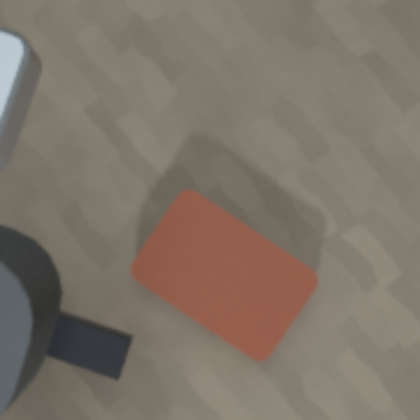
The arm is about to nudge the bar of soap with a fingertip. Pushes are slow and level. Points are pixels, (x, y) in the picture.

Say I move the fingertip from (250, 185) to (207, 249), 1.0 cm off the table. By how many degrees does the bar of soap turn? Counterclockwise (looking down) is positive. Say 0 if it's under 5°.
26
